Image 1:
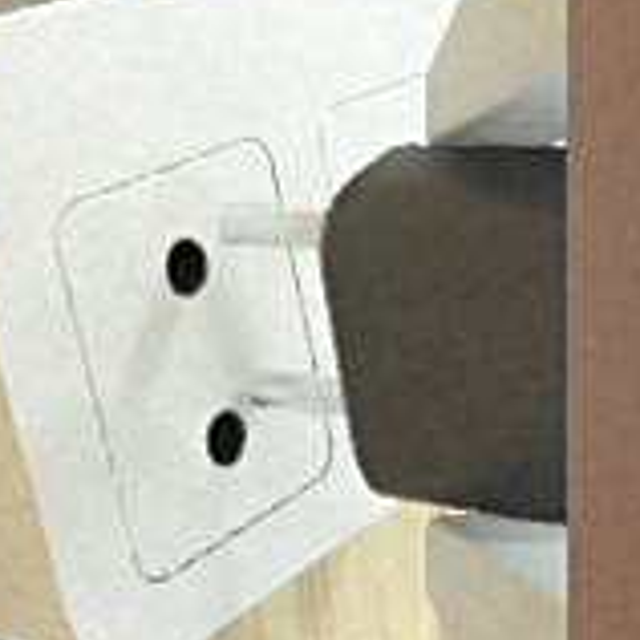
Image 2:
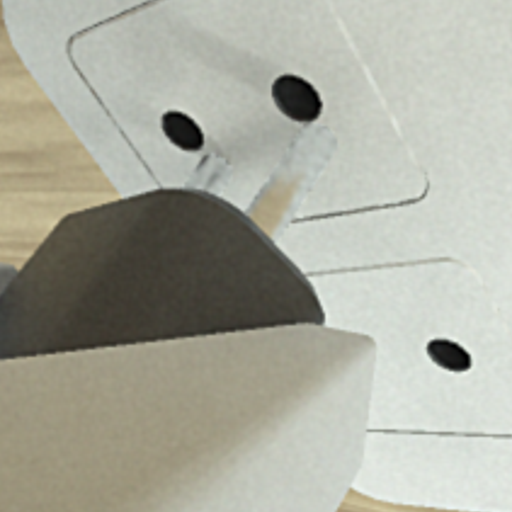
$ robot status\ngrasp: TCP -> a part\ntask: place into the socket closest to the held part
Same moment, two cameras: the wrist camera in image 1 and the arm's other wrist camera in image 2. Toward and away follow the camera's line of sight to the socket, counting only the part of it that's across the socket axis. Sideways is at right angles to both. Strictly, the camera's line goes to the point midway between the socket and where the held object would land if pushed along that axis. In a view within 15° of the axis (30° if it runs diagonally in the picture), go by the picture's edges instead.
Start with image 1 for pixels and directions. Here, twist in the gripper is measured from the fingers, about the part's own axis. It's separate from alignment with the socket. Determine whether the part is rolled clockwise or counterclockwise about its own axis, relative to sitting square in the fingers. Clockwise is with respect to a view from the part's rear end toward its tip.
counterclockwise
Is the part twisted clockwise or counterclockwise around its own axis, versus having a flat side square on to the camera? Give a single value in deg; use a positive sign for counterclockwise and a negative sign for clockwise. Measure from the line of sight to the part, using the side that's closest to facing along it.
+28
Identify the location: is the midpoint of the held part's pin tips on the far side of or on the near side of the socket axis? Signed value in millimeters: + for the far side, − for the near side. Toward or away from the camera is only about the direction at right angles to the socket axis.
+2.4
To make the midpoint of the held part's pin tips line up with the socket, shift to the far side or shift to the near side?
near side
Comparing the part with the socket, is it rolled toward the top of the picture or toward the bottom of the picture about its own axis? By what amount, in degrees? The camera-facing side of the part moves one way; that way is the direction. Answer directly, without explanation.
6° down
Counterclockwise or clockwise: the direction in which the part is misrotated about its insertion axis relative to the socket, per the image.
counterclockwise
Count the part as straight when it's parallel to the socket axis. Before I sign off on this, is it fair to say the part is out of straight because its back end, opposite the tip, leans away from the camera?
Yes
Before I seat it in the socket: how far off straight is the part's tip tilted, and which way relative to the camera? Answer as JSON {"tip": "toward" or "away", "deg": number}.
{"tip": "toward", "deg": 9}
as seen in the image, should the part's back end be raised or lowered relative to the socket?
it should be raised.
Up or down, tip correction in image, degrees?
Down 3°
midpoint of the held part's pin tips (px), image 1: (242, 307)
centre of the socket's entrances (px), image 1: (207, 354)
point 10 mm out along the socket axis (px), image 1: (278, 358)
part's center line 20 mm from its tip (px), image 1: (411, 323)
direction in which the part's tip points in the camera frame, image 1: [-0.83, -0.09, 0.55]
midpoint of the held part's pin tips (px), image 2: (267, 150)
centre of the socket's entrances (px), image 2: (236, 116)
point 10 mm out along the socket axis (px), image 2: (190, 167)
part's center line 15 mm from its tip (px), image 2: (199, 249)
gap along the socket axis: 2.5 mm
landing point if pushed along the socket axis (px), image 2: (277, 138)
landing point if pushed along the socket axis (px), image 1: (225, 307)
